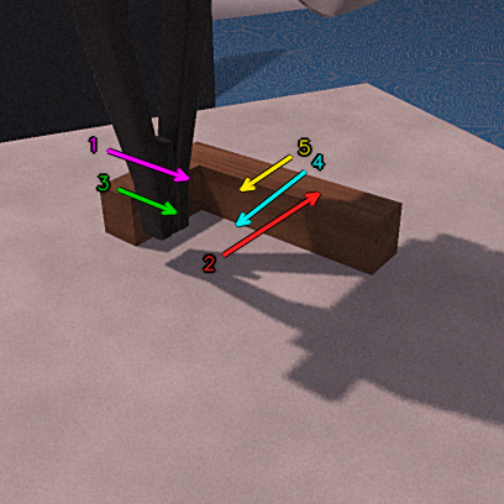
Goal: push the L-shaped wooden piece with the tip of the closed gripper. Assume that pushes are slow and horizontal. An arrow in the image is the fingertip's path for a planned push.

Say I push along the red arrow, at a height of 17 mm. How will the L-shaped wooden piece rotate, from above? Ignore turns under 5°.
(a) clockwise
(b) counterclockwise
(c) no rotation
b
